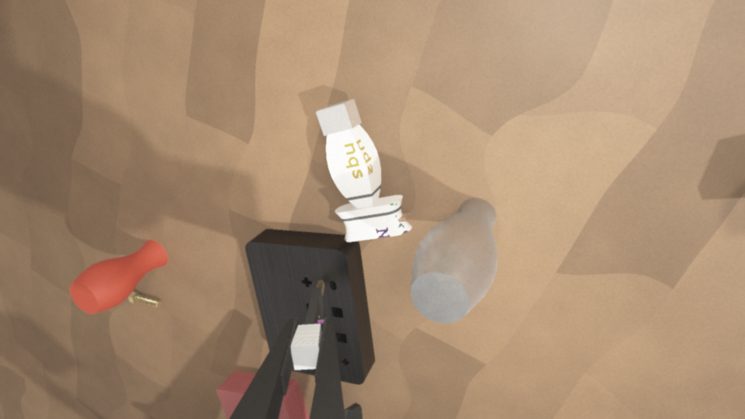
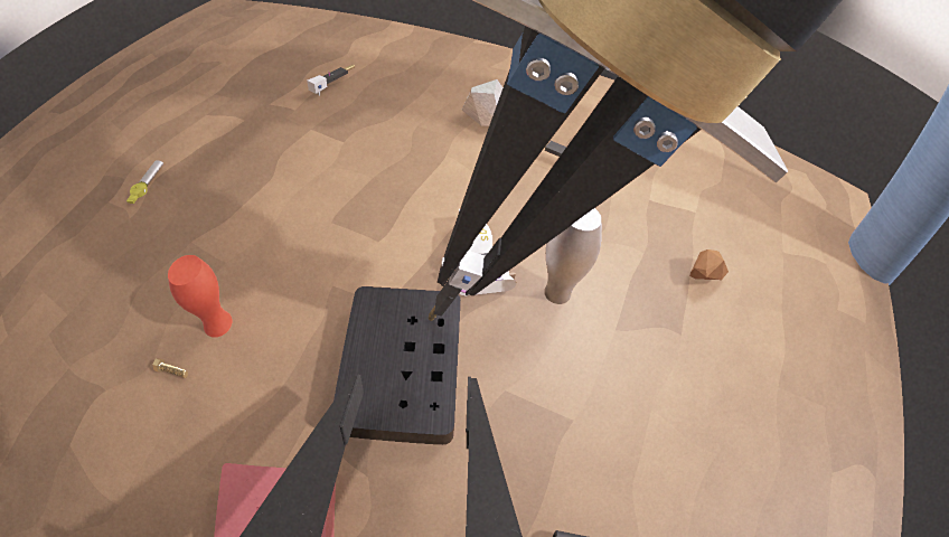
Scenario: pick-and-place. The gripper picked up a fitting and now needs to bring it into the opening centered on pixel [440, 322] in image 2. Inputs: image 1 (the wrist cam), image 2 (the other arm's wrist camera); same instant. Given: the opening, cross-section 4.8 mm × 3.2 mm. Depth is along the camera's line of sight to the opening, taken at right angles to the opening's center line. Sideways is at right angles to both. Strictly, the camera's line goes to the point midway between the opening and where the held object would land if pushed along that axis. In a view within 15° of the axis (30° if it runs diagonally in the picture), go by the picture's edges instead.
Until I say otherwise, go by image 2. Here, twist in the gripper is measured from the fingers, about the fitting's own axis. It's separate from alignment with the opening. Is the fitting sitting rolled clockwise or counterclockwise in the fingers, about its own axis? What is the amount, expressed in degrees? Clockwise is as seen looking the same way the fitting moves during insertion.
Hard to tell from this view: somewhere between 9° clockwise and 18° counterclockwise. A closer look or another angle would help.

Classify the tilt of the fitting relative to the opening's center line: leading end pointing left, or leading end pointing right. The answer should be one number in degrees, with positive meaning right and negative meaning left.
-21

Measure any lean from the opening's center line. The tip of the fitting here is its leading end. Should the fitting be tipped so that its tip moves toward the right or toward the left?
Its tip should move toward the right.

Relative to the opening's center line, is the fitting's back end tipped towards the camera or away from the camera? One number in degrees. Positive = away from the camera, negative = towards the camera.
-3

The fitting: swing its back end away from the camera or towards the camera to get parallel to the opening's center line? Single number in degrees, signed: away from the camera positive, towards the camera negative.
3

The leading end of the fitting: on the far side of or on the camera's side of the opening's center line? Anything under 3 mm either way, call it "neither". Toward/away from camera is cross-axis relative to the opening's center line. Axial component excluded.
neither

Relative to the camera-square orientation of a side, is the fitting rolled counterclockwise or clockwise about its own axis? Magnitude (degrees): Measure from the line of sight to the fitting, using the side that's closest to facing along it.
Unclear from this view: probably between 17° counterclockwise and 51° counterclockwise. A closer look or another angle would help.

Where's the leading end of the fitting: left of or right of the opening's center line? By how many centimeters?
left, 0.46 cm

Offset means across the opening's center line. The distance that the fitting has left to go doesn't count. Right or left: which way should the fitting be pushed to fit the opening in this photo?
It should be pushed to the right.

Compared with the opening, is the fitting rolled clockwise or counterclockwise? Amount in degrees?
Hard to tell from this view: probably between 10° clockwise and 17° counterclockwise. I'd look again from closer, or from another side.
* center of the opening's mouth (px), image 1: (333, 285)
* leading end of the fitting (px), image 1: (321, 283)
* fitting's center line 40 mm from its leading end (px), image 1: (308, 346)
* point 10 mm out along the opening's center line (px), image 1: (322, 298)
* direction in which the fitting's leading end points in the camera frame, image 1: [0.01, -0.41, 0.91]
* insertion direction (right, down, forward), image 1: [0.37, -0.40, 0.84]
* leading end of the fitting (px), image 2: (430, 317)
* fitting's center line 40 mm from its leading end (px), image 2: (465, 270)
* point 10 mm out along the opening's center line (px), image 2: (440, 310)
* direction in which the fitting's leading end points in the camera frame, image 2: [-0.42, 0.54, 0.73]
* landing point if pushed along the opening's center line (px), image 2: (430, 319)
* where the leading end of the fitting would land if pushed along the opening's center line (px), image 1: (323, 281)
